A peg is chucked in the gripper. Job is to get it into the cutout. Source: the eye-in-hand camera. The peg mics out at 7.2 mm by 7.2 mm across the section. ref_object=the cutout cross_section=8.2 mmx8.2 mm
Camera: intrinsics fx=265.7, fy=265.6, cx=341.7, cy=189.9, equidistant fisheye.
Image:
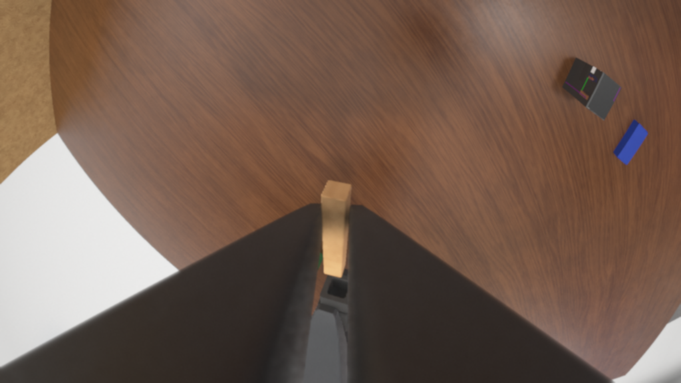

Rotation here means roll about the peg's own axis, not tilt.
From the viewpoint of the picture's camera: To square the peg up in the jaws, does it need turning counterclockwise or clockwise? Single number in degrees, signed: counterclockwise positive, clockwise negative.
13.2
